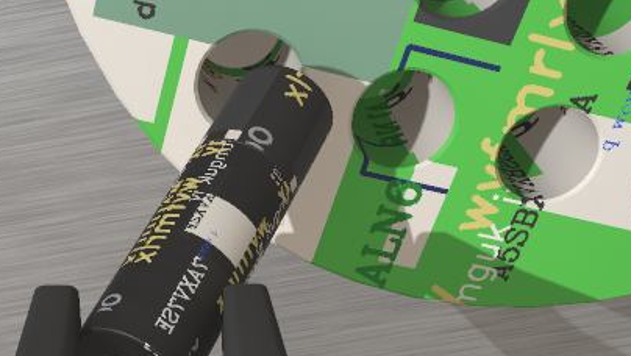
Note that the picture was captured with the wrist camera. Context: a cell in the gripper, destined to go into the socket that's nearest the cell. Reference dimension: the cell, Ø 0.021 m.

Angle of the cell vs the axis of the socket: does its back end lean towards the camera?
no

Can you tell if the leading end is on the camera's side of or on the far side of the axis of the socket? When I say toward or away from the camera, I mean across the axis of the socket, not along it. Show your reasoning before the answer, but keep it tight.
Leading end at [284, 106], socket at [250, 86]
Gap along the axis ≈ 9.5 mm
Pushed straight in, it lands at [279, 90]
Its miss has a component of 12.4 px away from the camera
Scale that way ≈ 4.55 px/mm
Offset = 12.4 / 4.55 = 2.7 mm
=> far side

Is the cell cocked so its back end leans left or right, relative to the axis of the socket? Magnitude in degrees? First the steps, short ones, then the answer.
Leading end at [284, 106]
50 mm back along its center line: [179, 284]
If it were straight, that would be at [318, 220]
The difference has a component of 154.8 px left
At about 5.94 px/mm, that's 154.8 / 5.94 = 26.1 mm
Its back end leans asin(26.1 / 50) = 31° that way, so its leading end points right
=> left, 31 deg

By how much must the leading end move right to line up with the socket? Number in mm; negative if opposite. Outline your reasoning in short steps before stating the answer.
Leading end at [284, 106], socket at [250, 86]
Gap along the axis ≈ 9.5 mm
Pushed straight in, it lands at [279, 90]
Its miss has a component of 26.7 px right
Scale that way ≈ 4.8 px/mm
Offset = 26.7 / 4.8 = 5.6 mm
=> -5.6
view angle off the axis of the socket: 20 deg
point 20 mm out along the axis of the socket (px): [259, 121]
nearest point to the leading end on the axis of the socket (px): [254, 102]
